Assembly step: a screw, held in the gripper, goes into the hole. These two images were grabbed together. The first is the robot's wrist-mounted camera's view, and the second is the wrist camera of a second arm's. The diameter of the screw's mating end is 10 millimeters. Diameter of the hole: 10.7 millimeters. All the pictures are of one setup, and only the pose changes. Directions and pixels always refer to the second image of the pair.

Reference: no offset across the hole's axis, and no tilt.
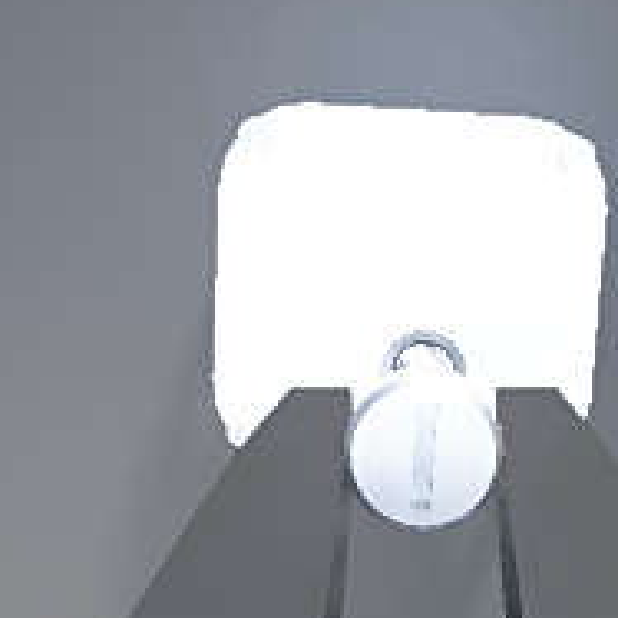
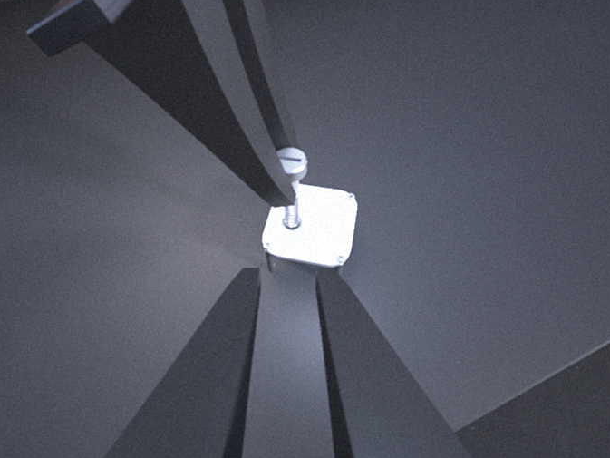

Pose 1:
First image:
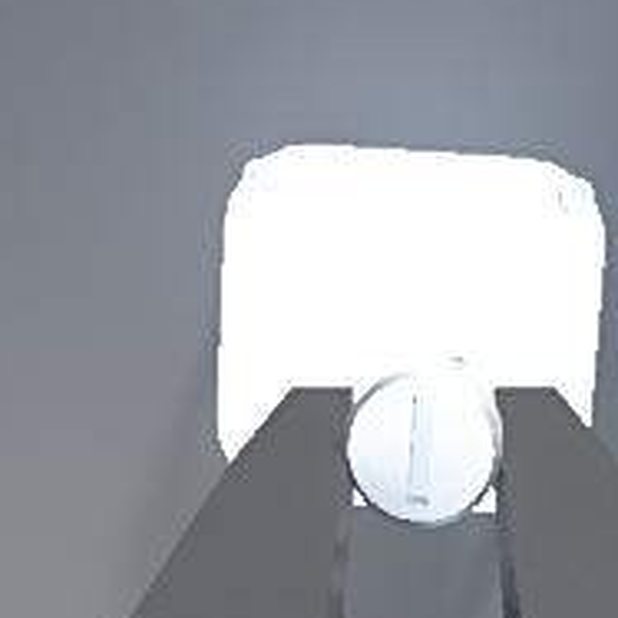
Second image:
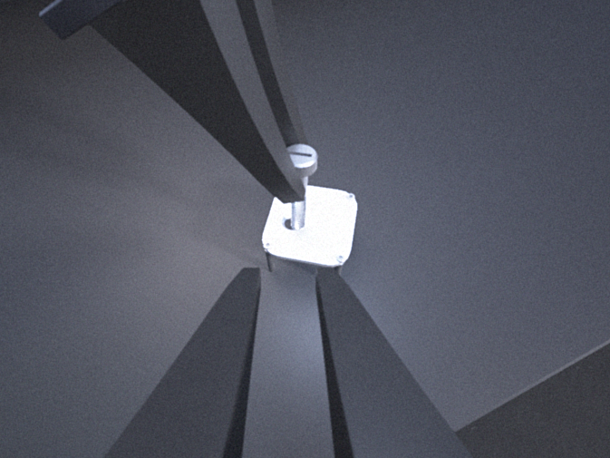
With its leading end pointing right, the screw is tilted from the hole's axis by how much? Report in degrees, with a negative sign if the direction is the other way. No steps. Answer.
-1

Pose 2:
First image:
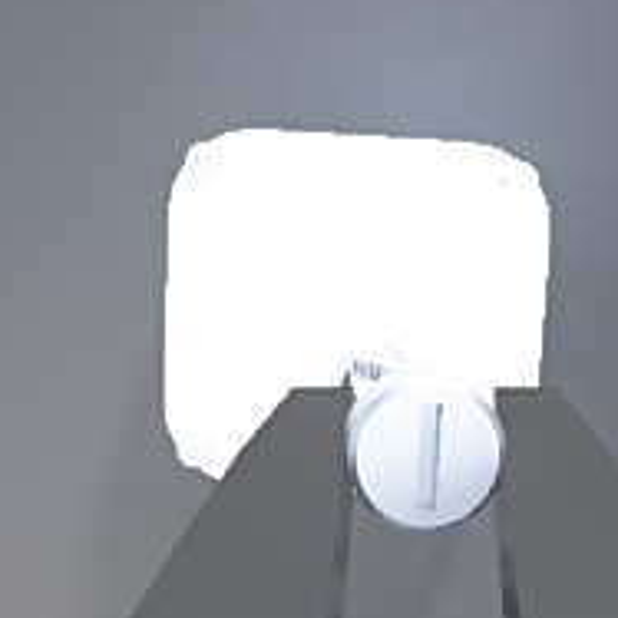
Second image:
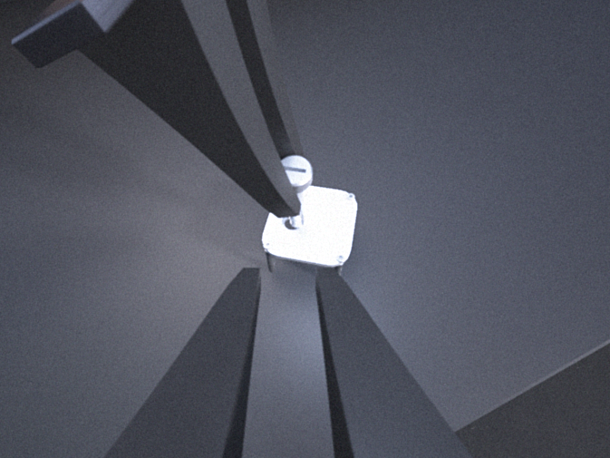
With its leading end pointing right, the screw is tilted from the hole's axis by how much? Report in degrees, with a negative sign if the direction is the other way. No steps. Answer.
2

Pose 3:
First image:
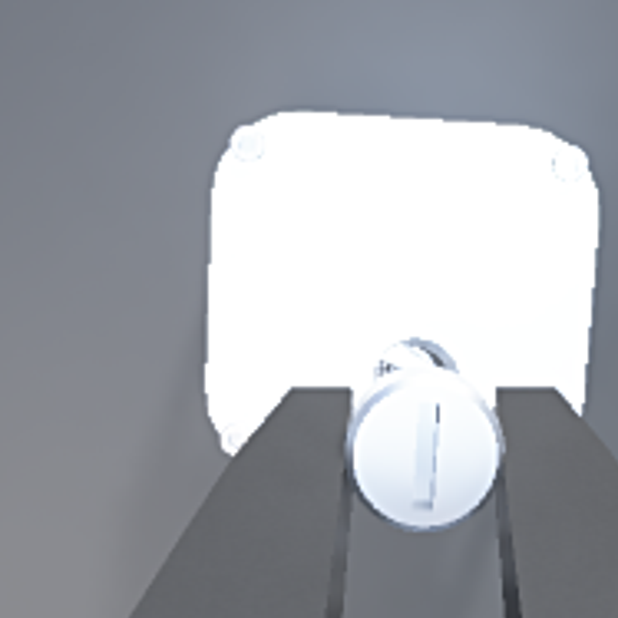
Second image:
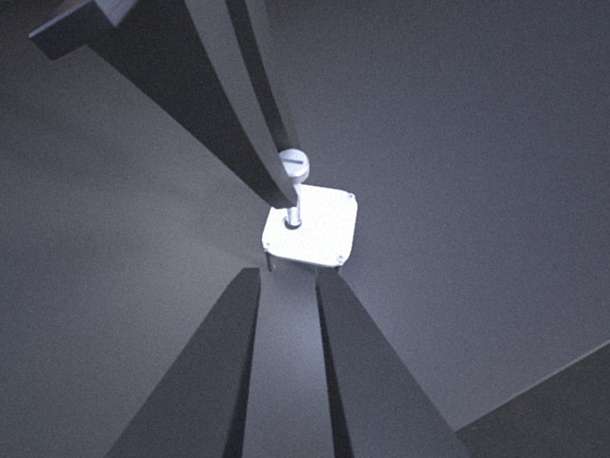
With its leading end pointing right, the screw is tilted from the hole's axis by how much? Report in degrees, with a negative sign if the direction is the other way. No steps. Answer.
1

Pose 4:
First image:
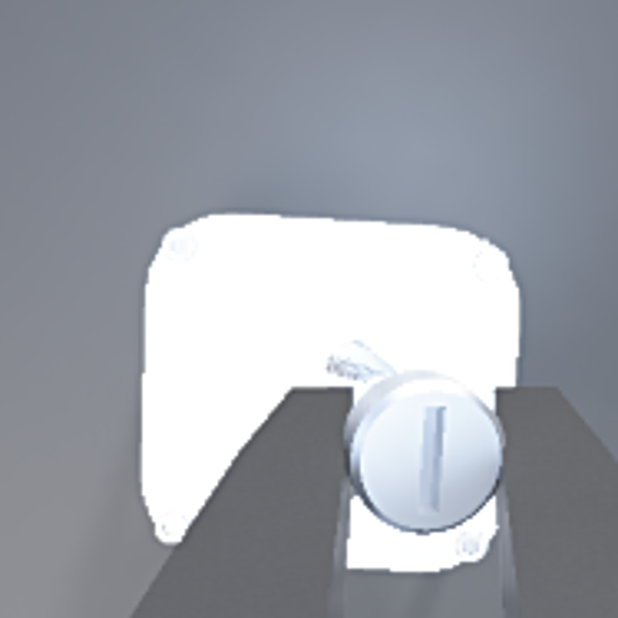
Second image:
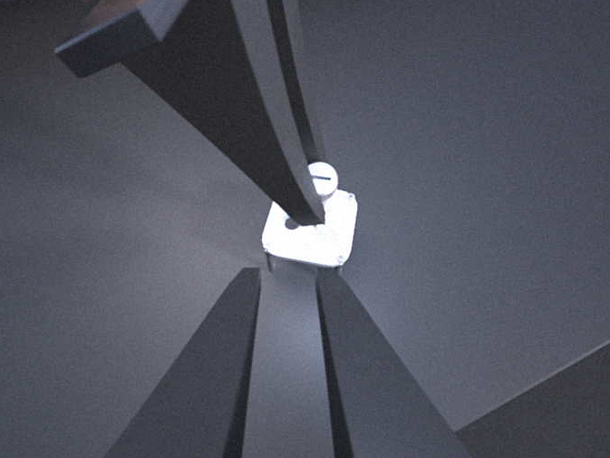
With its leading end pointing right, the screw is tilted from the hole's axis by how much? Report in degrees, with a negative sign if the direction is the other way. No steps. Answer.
3

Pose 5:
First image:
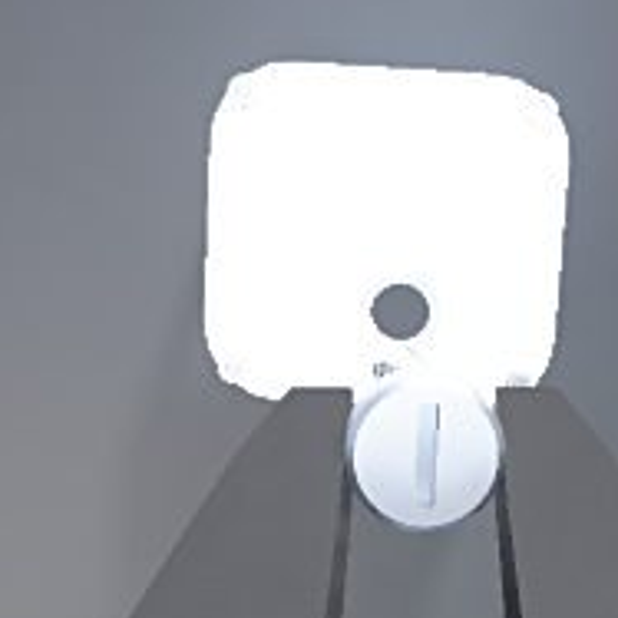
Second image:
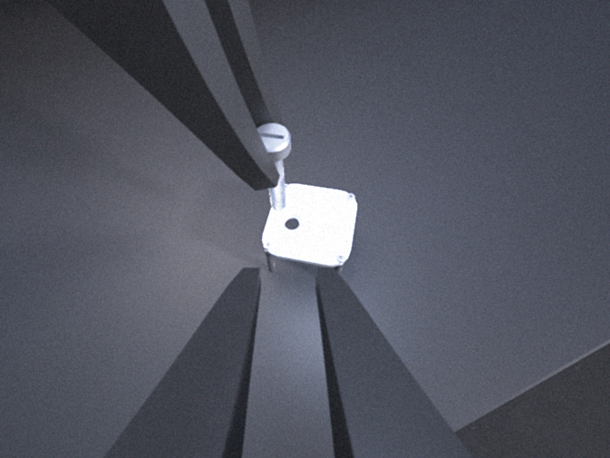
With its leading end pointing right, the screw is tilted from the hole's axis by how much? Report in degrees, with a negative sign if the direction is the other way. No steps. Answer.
1
